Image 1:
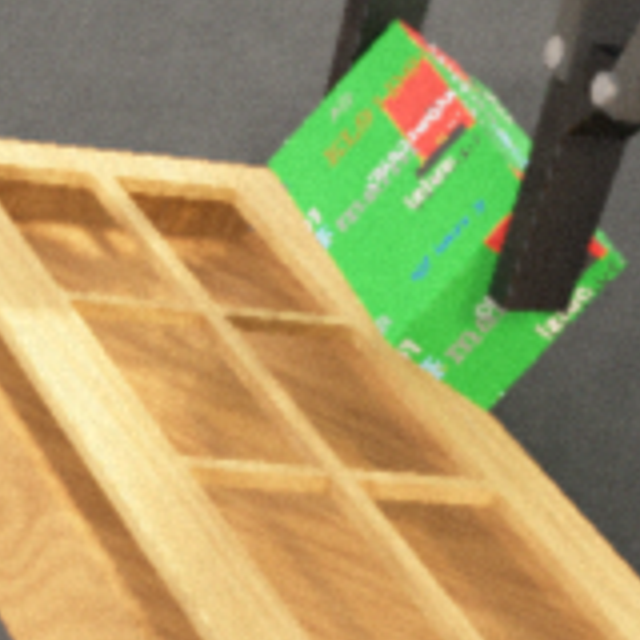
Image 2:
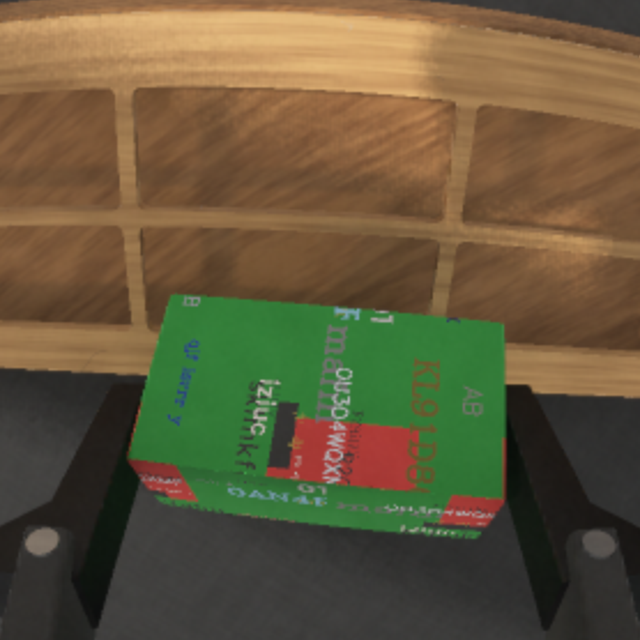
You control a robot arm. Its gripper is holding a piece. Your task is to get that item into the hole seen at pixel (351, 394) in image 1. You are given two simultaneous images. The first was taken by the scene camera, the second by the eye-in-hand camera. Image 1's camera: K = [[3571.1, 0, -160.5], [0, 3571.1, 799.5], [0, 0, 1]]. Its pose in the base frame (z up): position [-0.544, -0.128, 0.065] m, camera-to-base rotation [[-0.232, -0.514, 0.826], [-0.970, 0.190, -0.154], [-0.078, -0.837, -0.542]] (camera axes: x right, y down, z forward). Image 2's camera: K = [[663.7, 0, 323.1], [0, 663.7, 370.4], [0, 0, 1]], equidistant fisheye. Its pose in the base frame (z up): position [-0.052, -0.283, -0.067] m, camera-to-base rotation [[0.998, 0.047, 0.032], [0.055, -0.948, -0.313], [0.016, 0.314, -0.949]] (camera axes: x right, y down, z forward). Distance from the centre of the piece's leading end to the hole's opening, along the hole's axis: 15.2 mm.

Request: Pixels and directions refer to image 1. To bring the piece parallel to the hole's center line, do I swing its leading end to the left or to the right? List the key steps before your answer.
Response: Leading end at (373, 284)
30 mm back along its center line: (503, 144)
If it were straight, that would be at (423, 107)
The difference has a component of 87.2 px to the right
At about 6.39 px/mm, that's 87.2 / 6.39 = 13.6 mm
Its tail end leans asin(13.6 / 30) = 27° that way, so its leading end points to the left
Final answer: Right

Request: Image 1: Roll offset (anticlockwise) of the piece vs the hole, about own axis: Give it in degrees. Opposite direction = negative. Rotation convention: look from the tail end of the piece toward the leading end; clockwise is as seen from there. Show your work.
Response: Across its leading end, its midline runs from (324, 249) to (421, 318)
Matched to the hole, that would run from (323, 247) to (422, 320)
So it's rolled about 3° anticlockwise
Final answer: 3

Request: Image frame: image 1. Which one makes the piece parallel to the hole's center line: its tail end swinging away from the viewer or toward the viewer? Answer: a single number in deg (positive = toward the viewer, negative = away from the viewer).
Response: 8

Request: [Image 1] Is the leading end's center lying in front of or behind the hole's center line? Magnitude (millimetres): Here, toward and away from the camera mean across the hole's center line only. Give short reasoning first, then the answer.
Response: Image 1: leading end at (373, 284), hole at (351, 394)
Image 2: leading end at (335, 342), hole at (287, 286)
Let g be the gap along the axis, d the offset away from image 1's camera, and s the offset to the right in image 1
s ≈ -1.3 mm
In image 1 it looks 17.8 mm out along the axis: 0.94 g + 0.35 d = 17.8
In image 2 it looks 9.8 mm across the axis (right is positive): 0.92 d - 0.39 s = 9.8
Solving: g = 15.2 mm, d = 10.1 mm
Final answer: Behind, 10.1 mm
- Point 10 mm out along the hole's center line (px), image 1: (367, 337)
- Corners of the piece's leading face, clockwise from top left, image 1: (265, 161), (360, 230), (487, 414), (388, 344)
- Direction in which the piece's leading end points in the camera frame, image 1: [-0.63, 0.69, 0.37]
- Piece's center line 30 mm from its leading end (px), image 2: (314, 498)
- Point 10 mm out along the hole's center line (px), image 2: (284, 310)
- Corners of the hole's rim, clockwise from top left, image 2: (138, 226), (441, 239), (425, 345), (147, 332)
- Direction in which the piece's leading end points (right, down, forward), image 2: [0.12, -0.87, 0.48]
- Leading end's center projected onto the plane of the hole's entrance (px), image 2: (333, 303)
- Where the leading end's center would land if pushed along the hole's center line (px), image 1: (349, 370)
